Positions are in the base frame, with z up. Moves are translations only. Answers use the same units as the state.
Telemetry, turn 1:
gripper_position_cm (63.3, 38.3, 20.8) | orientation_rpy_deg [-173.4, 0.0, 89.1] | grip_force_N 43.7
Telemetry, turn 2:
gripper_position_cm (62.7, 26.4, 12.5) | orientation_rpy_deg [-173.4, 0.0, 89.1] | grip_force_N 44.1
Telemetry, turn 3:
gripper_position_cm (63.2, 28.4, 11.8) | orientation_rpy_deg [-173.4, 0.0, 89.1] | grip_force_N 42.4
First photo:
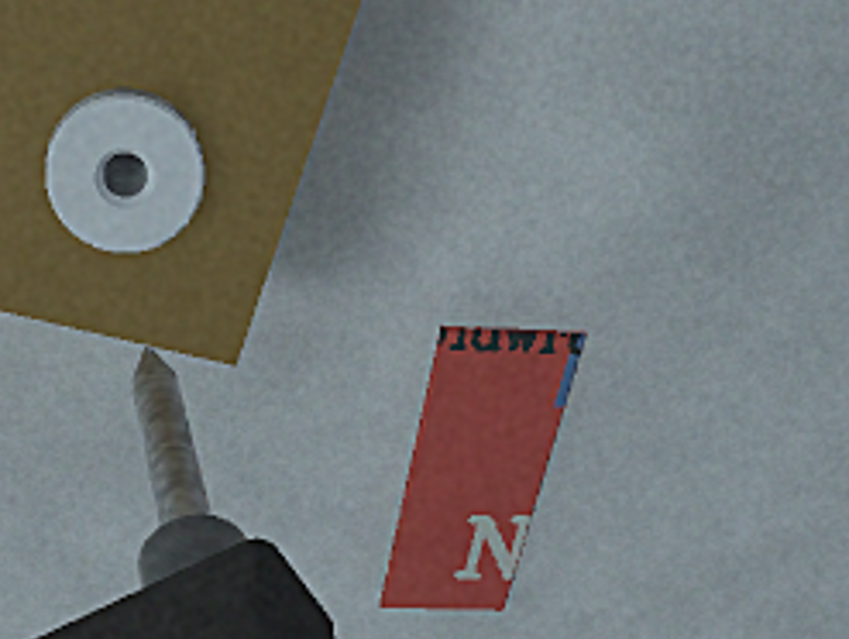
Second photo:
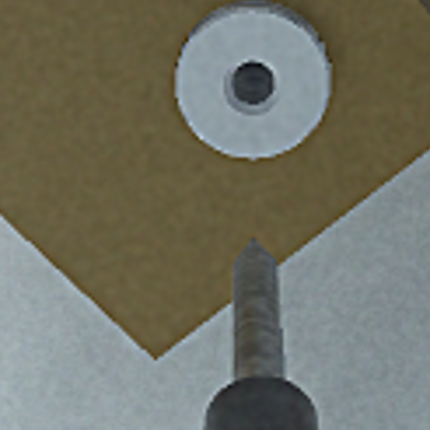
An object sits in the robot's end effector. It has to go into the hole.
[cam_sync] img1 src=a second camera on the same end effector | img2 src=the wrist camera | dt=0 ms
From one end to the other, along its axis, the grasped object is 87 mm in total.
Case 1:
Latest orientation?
[-173.4, 0.0, 89.1]
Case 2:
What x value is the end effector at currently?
63.2
